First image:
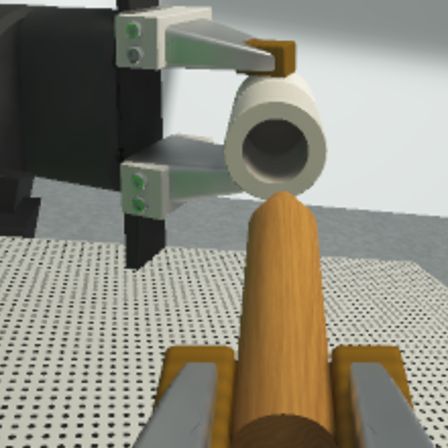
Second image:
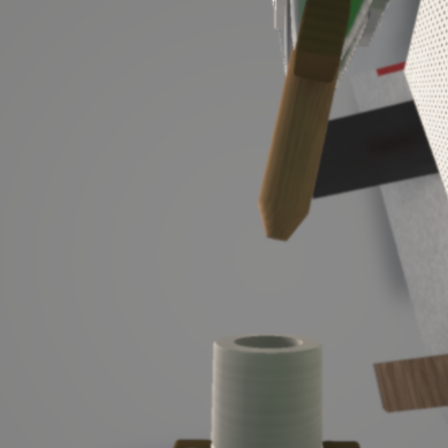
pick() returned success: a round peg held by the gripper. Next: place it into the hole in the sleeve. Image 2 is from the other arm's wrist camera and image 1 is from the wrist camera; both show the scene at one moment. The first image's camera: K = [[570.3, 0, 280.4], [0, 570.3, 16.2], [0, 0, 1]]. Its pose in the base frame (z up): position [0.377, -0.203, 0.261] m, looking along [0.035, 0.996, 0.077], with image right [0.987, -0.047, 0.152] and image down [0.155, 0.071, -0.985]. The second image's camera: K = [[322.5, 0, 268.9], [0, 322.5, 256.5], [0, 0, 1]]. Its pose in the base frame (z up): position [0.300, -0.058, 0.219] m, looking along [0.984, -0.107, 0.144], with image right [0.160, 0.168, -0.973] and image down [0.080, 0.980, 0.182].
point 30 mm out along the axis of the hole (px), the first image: (276, 198)
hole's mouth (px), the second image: (268, 341)
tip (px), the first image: (282, 202)
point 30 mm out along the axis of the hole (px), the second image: (269, 230)
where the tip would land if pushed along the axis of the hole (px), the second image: (275, 340)
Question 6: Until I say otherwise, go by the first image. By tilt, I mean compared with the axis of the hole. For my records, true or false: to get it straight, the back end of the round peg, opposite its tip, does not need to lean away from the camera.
True
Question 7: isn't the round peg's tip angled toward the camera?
yes
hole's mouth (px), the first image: (275, 151)
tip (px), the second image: (276, 238)
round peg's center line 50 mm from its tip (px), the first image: (283, 420)
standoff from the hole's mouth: 28 mm
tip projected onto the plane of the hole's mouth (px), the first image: (280, 158)
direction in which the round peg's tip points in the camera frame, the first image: [0.00, -0.31, 0.95]
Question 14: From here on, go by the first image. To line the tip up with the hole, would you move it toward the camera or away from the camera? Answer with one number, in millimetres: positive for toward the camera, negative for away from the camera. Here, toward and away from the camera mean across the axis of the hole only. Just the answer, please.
2
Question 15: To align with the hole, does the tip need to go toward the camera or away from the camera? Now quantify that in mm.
toward, 2 mm
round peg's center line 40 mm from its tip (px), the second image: (306, 102)
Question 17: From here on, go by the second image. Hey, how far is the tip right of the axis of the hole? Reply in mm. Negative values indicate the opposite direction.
2
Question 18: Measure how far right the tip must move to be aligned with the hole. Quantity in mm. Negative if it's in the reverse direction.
-2
